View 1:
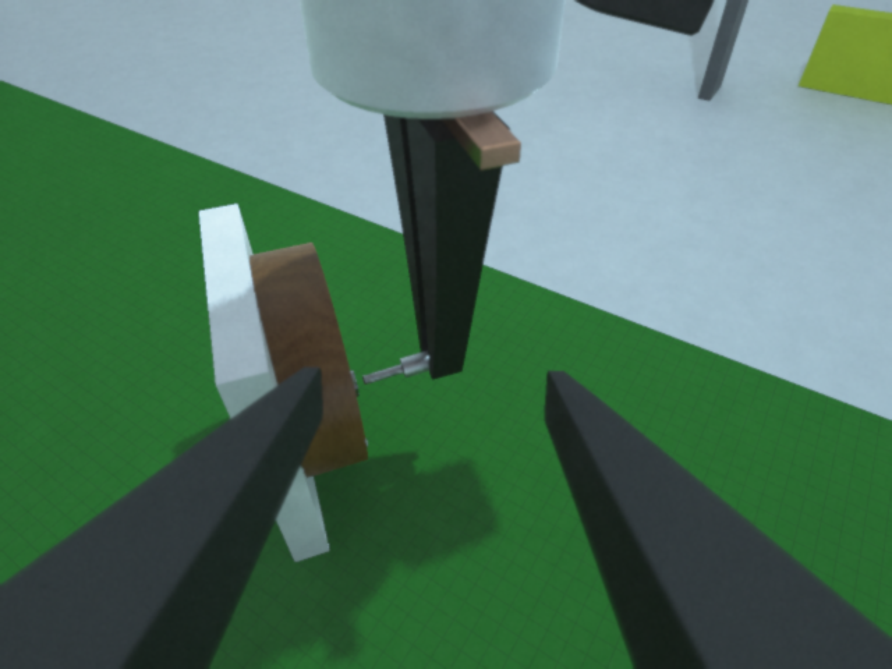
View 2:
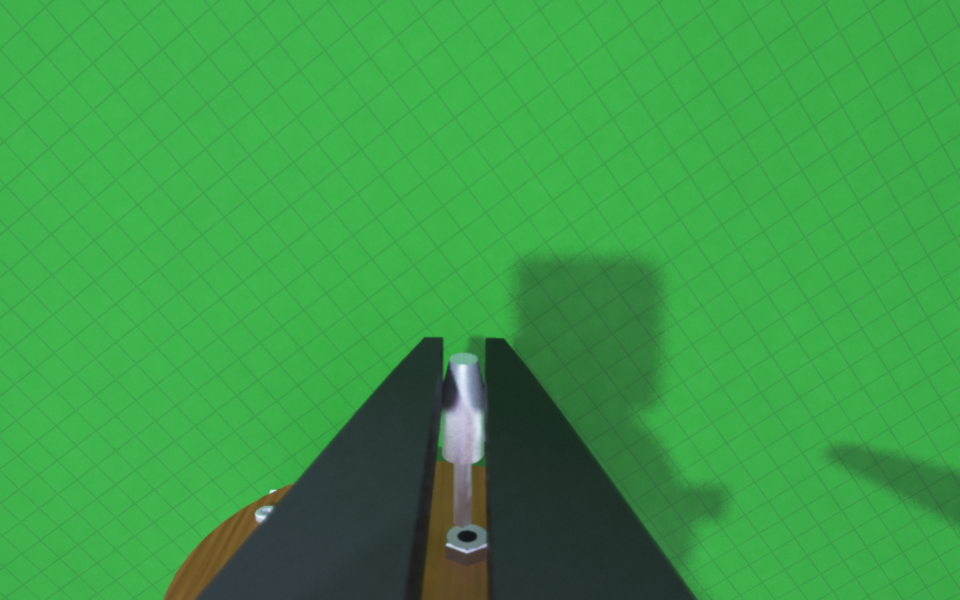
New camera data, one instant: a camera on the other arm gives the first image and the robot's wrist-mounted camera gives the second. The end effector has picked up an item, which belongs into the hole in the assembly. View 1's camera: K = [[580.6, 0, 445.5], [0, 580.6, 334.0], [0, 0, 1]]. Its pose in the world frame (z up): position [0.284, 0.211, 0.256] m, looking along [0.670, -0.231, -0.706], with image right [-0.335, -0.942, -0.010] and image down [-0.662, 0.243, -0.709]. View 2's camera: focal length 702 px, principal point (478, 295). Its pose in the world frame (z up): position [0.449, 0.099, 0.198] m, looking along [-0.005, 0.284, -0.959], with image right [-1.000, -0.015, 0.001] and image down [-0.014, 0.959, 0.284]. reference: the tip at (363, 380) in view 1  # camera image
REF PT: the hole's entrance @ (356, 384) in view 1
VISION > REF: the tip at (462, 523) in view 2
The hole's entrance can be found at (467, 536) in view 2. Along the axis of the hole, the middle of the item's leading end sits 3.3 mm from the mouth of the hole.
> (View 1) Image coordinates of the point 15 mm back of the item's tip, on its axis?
(396, 370)

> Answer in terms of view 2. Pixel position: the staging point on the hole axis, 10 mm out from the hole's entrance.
(467, 496)

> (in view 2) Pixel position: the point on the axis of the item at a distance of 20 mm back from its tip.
(462, 444)

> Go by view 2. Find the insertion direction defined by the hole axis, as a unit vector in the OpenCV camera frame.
[-0.01, 0.96, 0.28]

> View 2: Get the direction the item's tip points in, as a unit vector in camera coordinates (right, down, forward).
[-0.01, 0.94, 0.34]

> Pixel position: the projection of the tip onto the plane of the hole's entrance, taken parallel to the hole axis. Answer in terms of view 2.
(462, 536)

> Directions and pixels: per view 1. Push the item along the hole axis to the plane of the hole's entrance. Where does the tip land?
(355, 382)

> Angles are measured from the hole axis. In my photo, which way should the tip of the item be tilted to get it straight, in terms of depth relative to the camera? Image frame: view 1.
Toward the camera

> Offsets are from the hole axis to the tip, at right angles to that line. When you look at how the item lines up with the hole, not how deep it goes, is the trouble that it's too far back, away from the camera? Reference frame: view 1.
Yes

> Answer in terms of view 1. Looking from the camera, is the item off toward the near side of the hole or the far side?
Far side

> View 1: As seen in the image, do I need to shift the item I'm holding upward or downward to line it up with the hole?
downward

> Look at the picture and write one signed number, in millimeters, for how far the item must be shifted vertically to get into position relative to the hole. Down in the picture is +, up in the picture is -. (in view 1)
+0.8 mm

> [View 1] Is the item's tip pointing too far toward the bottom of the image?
Yes

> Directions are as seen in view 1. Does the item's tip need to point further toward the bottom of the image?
No
